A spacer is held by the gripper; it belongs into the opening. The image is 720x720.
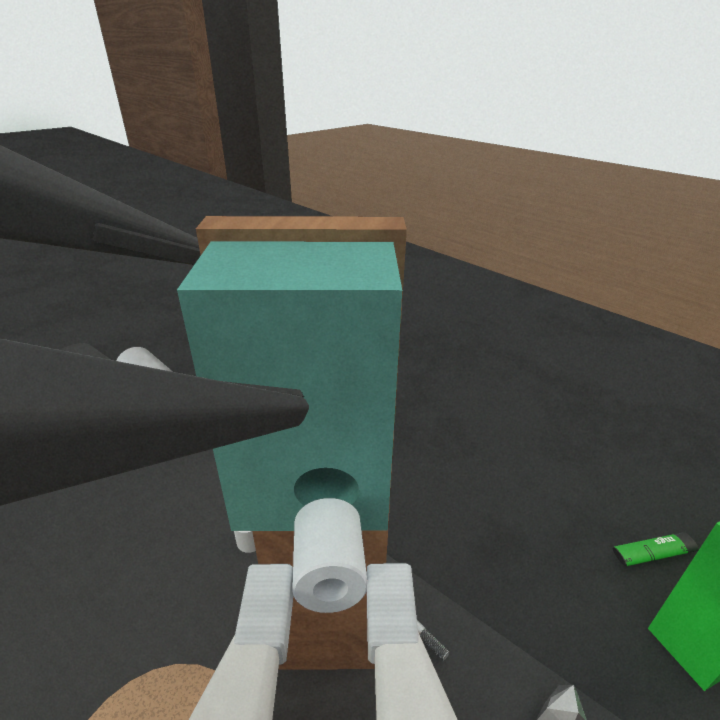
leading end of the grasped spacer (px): [327, 522]
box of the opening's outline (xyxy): [293, 467, 359, 511]
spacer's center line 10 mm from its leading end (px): [329, 557]
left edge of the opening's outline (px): [293, 489]
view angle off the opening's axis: 49 deg
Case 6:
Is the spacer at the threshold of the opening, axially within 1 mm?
no
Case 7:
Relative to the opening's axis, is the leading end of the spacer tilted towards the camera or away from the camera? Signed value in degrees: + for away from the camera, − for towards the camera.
6
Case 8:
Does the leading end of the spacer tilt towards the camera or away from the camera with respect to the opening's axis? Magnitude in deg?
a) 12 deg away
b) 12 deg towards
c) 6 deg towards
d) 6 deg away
d
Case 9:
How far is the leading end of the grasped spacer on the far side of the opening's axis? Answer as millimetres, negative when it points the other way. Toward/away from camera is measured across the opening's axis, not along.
5.1
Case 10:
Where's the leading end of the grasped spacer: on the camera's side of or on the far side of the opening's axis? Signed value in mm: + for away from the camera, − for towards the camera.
5.1
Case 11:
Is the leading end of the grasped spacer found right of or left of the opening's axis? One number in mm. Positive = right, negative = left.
0.6
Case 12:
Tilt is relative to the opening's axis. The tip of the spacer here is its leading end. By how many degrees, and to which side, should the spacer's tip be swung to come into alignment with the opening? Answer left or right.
4 degrees, right
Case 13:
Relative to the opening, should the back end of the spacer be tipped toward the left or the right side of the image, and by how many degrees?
Toward the left side, 4 degrees
